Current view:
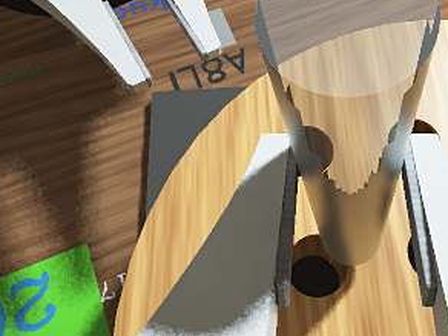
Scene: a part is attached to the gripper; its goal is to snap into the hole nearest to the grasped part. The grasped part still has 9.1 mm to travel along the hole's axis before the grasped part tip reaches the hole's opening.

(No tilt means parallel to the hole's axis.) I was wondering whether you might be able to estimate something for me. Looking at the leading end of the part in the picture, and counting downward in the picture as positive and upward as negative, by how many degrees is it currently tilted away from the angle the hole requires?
-4.2°

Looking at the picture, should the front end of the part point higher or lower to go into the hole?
lower

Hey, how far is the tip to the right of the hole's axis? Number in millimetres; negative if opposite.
8

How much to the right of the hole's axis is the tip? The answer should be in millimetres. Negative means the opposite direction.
8

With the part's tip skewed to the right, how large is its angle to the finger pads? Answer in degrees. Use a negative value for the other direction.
2.2

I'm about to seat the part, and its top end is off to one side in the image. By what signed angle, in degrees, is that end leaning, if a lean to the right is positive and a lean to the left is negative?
-6.5°

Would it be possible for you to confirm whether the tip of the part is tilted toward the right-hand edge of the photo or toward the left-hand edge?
It is tilted toward the right-hand edge.

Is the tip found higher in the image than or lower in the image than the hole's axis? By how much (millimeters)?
6 mm higher

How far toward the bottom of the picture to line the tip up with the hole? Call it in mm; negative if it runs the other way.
6

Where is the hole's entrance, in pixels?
[317, 265]

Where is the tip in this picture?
[351, 234]

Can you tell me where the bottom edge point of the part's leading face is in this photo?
[352, 263]

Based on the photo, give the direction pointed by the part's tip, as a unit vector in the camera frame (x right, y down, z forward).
[0.04, 0.42, 0.91]

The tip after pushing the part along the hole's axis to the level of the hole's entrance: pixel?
[348, 243]
